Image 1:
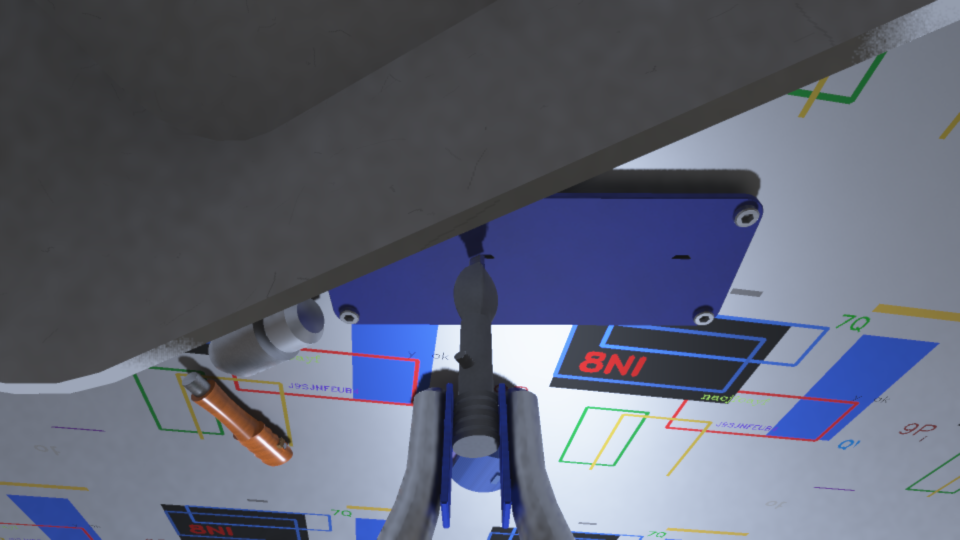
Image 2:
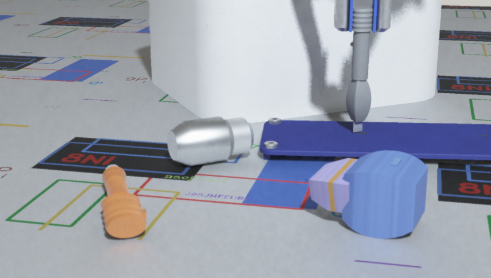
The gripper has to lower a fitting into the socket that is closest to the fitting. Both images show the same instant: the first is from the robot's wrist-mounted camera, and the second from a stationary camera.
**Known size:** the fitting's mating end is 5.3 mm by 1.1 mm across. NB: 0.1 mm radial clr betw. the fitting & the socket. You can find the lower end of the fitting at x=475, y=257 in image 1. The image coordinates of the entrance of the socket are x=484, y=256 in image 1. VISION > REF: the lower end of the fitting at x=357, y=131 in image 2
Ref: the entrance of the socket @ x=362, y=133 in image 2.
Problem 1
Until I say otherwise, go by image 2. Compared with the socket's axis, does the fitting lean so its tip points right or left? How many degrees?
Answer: 0.2° left

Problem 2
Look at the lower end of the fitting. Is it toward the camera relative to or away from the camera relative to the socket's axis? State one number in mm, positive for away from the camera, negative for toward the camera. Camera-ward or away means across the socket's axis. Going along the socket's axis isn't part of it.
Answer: 0

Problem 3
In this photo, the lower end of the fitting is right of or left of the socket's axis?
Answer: Left

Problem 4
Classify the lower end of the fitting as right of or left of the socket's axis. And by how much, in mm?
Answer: 3 mm left

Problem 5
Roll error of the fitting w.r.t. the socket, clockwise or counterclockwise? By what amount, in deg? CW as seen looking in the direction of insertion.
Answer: 28.6° counterclockwise
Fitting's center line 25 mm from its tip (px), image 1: x=475, y=318
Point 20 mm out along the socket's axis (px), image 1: x=485, y=303
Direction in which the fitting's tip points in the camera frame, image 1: [0.00, -0.65, 0.76]
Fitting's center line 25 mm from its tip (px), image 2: x=359, y=82
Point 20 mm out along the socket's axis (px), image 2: x=364, y=94
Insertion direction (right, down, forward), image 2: [0.00, 0.95, 0.31]
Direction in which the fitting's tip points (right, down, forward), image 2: [0.00, 0.95, 0.31]
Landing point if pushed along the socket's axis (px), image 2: x=357, y=132
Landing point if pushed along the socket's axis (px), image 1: x=475, y=255
